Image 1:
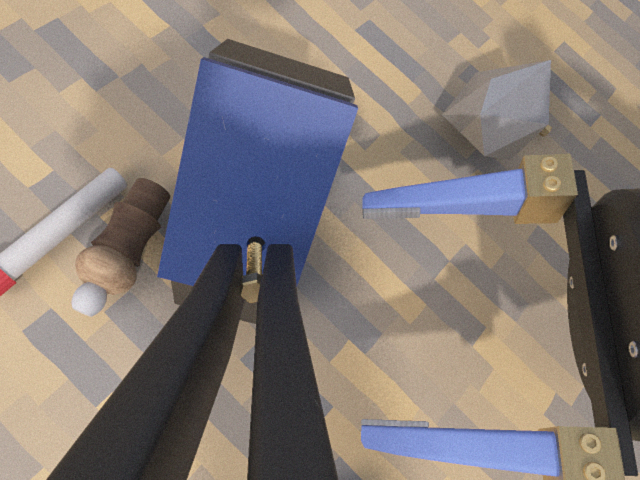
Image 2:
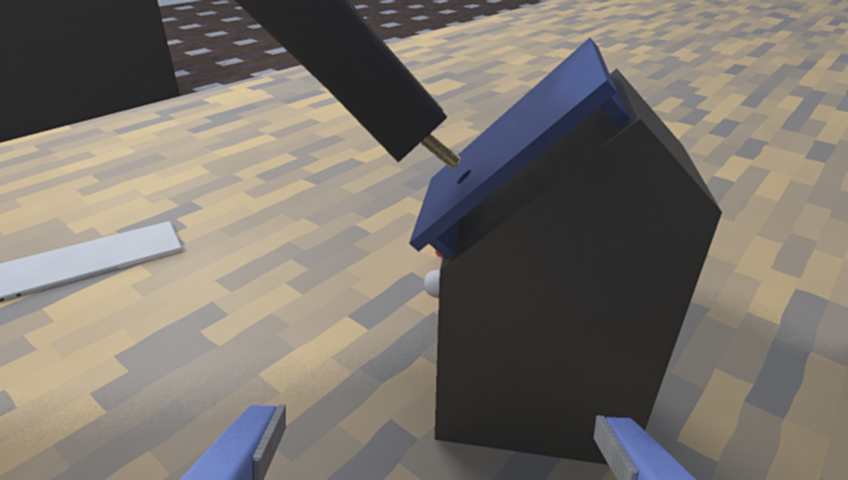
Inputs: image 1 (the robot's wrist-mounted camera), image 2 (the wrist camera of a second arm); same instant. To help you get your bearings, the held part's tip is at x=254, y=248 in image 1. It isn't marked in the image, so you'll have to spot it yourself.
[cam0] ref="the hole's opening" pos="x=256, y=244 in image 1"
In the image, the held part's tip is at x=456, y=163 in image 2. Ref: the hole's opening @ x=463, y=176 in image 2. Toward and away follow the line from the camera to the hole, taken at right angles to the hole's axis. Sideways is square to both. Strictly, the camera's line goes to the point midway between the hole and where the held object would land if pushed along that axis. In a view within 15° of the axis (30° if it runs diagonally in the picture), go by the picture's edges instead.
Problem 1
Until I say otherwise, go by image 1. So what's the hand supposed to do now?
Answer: Swing the held part's back end 5.5° left and 2.7° toward the camera, pivoting on its leading end. Shift the held part 1.1 mm away from the camera. Then push it straight in.
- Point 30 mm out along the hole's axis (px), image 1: x=243, y=306
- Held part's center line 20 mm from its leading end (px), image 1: x=253, y=292
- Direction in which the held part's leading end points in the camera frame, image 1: [-0.08, -0.51, 0.86]
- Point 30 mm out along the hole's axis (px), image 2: x=382, y=98
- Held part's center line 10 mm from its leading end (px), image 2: x=428, y=140
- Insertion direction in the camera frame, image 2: [0.72, 0.64, 0.27]
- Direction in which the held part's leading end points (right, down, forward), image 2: [0.76, 0.56, 0.33]
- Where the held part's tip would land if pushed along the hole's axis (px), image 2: x=466, y=174
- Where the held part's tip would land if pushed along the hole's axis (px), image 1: x=256, y=241

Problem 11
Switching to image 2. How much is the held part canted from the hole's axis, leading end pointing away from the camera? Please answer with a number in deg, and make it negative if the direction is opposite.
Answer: 4.4
